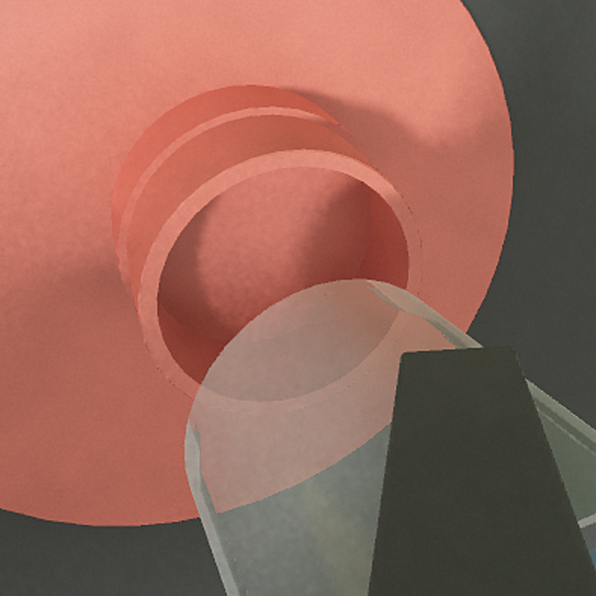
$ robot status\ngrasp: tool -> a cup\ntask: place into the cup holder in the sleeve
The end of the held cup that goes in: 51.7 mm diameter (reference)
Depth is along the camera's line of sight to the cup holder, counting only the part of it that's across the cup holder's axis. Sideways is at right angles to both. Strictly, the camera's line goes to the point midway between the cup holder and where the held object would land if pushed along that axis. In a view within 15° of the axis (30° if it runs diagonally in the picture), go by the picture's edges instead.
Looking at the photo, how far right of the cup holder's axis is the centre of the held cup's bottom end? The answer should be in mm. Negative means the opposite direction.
-5.1

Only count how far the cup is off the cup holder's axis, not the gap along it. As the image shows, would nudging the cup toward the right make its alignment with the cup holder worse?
No

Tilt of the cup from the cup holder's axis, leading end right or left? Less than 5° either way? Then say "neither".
left

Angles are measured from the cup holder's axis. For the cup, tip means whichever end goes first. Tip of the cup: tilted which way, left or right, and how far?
6.0° to the left
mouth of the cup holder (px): (290, 287)
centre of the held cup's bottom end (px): (330, 415)
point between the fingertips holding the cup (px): (468, 559)
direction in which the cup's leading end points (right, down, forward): [-0.48, -0.21, 0.85]
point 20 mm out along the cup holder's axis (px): (315, 331)
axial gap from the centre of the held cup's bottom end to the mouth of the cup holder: 47.4 mm
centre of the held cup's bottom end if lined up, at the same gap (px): (359, 407)
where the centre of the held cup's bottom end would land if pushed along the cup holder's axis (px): (267, 293)
